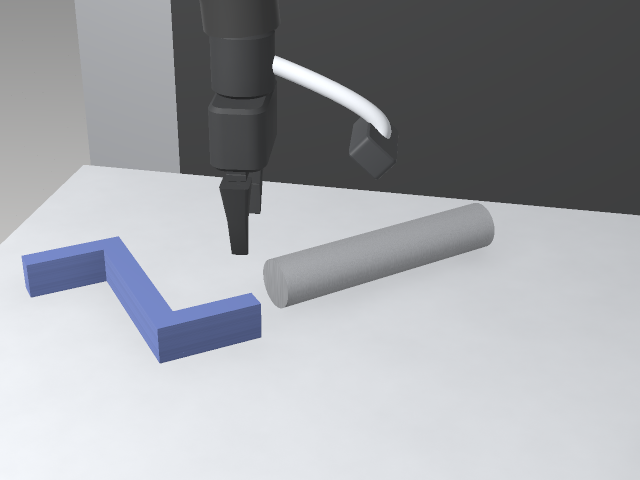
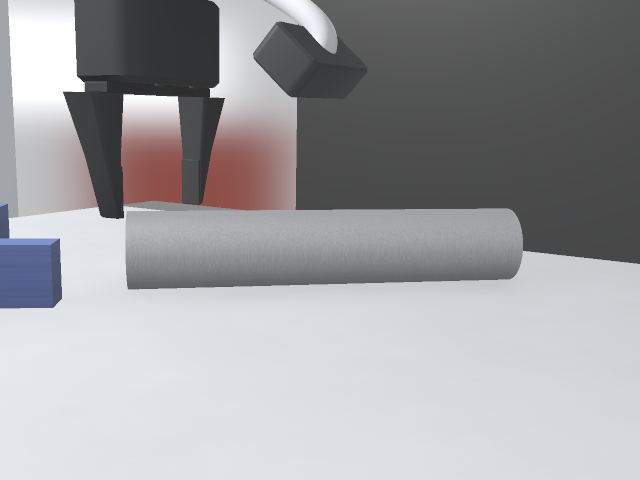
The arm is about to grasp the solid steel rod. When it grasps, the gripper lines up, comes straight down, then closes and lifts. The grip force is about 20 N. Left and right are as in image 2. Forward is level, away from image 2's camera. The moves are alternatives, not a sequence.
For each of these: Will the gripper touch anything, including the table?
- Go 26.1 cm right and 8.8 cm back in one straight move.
Yes
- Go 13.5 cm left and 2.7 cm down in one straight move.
Yes
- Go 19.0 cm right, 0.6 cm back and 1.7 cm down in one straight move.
Yes
